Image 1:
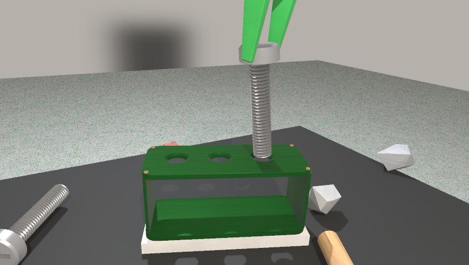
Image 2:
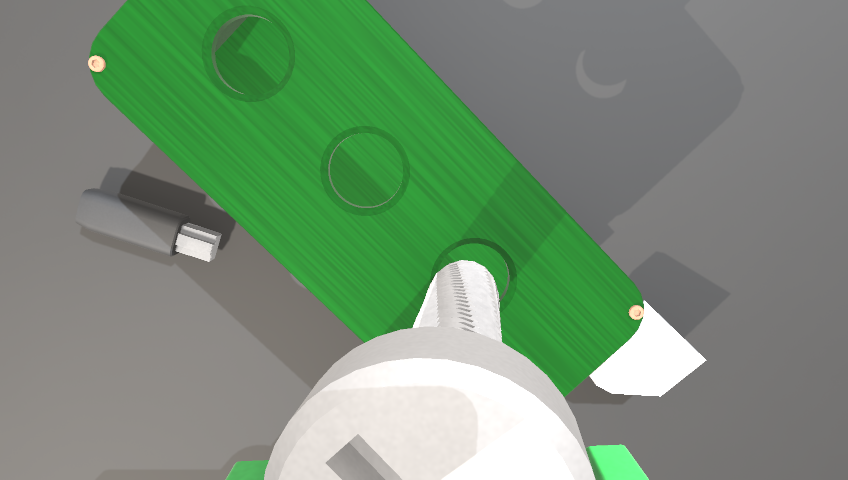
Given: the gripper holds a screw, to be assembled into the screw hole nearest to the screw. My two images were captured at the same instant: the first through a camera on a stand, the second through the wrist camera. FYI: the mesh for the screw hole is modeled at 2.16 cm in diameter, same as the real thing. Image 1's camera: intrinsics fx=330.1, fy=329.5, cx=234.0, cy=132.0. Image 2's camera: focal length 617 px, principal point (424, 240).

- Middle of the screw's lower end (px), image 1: (262, 154)
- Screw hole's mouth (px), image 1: (261, 156)
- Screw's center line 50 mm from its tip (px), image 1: (261, 109)
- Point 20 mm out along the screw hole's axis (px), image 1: (263, 139)
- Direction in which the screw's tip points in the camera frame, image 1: [0.06, 0.91, 0.41]
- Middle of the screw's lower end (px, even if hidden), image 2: (464, 293)
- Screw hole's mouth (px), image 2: (473, 280)
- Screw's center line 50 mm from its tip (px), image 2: (455, 348)
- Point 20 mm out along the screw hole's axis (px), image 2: (480, 299)
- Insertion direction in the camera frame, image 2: [-0.01, -0.18, 0.98]
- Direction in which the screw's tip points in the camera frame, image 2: [0.10, -0.14, 0.98]
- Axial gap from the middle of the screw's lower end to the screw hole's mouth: 4.7 mm
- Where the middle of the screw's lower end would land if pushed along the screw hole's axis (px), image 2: (462, 289)
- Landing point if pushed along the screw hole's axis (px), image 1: (262, 158)
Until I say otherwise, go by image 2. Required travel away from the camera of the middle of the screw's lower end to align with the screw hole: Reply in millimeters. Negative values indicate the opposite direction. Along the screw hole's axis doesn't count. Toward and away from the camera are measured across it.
-1.5
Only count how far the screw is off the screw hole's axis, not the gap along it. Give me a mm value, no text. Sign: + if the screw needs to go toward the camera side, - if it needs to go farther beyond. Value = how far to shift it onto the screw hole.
1.5
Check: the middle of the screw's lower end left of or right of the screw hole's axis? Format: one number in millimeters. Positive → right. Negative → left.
-3.8
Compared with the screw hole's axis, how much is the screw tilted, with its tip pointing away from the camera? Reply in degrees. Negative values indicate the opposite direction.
4
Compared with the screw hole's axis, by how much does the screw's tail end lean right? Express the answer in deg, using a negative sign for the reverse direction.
-5
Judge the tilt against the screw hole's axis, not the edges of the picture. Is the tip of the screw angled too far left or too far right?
Too far right
